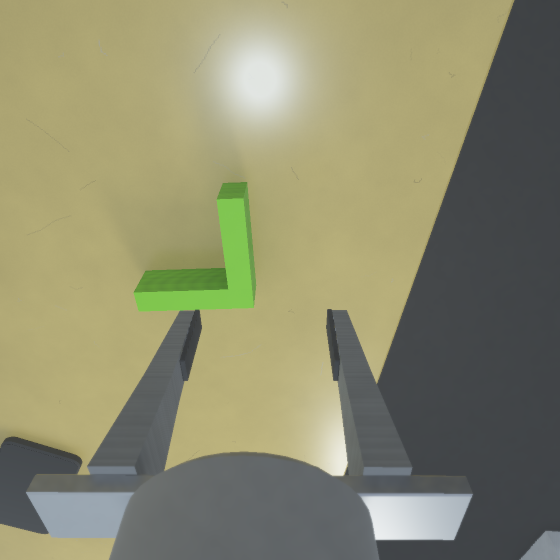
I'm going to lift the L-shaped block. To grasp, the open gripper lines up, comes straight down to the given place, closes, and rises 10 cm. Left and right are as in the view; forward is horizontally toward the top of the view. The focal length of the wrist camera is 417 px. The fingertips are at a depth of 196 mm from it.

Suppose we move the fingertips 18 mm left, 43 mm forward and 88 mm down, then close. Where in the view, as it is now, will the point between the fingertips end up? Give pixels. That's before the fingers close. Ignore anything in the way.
(238, 170)

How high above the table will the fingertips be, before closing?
12 mm

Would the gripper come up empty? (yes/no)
yes

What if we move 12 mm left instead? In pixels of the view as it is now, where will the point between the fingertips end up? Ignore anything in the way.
(237, 318)

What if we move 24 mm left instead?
(211, 318)
